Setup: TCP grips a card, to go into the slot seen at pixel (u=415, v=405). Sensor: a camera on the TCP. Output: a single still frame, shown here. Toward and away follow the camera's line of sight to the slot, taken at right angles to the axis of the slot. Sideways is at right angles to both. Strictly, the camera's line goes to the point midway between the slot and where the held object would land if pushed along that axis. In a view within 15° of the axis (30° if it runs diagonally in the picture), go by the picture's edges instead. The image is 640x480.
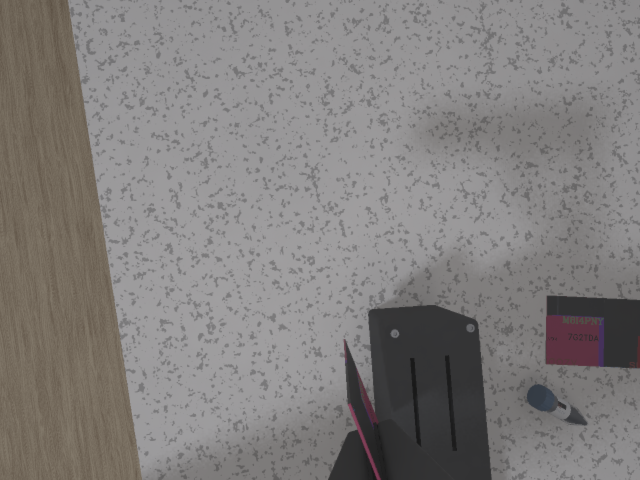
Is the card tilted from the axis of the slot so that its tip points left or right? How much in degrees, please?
3° right
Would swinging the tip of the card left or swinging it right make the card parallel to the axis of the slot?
left
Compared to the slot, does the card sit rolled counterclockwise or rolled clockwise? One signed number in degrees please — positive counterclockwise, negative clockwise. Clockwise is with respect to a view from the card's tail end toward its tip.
18
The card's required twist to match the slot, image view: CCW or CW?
CW
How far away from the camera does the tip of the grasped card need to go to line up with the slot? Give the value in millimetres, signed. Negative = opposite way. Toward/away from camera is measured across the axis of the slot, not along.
31
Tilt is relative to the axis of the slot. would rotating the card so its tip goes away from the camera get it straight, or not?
no
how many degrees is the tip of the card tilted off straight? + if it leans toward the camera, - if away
-4°
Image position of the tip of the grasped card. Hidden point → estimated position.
x=363, y=385
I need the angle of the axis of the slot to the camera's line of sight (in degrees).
29
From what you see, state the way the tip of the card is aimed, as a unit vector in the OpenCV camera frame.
[0.06, 0.07, 1.00]
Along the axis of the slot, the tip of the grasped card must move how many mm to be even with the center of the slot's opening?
14 mm
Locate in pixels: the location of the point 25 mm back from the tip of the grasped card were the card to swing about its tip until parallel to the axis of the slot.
x=371, y=407
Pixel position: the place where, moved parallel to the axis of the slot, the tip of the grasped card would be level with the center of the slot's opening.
x=359, y=376
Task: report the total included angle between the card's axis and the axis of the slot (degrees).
5
